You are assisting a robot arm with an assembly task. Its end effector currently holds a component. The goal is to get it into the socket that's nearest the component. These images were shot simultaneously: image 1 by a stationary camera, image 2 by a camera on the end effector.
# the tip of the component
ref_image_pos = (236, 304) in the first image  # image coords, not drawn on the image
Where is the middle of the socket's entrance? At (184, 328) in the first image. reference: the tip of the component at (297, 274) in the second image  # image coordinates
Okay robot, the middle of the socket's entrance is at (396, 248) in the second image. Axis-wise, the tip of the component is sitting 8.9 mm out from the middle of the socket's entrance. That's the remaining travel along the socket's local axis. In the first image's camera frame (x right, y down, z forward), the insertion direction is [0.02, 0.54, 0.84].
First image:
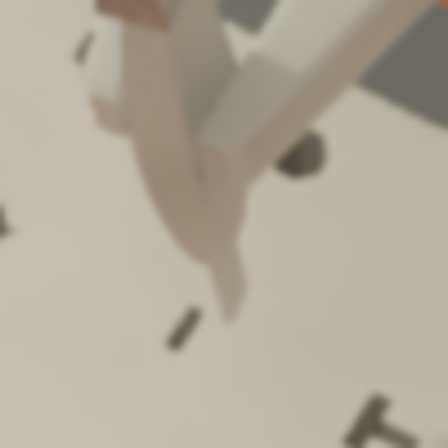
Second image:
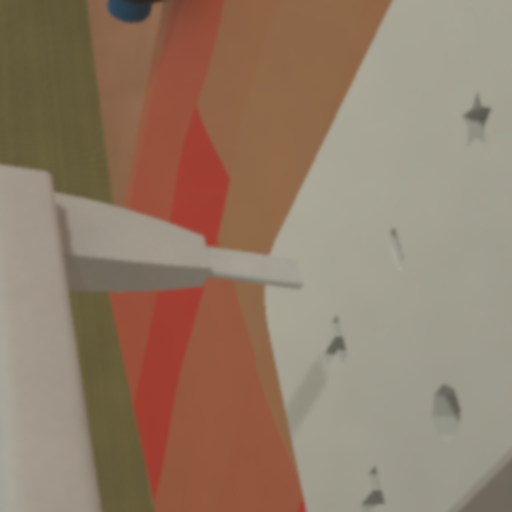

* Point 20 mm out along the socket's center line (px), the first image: (181, 214)
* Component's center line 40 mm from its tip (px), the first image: (170, 48)
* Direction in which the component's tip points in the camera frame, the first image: [0.14, 0.56, 0.82]
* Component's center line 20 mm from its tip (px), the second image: (116, 248)
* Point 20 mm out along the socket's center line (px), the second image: (206, 241)
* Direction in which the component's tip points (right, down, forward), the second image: [0.98, 0.13, 0.17]
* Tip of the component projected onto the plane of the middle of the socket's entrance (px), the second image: (378, 276)
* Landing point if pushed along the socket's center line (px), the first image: (236, 354)
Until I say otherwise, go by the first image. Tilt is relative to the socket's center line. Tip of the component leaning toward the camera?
Yes
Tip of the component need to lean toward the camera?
No
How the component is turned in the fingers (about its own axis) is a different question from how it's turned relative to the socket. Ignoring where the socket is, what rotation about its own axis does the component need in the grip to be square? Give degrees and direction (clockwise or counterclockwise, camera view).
10° clockwise
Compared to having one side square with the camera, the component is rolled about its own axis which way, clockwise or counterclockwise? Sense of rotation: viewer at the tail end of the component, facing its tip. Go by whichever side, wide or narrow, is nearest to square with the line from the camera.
Clockwise
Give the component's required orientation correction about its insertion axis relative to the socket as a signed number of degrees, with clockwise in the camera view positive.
10°
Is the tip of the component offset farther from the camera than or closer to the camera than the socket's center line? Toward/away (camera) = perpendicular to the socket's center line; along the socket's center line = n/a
Closer
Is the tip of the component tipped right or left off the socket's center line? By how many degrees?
Right, 7°
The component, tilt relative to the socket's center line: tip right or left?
Right
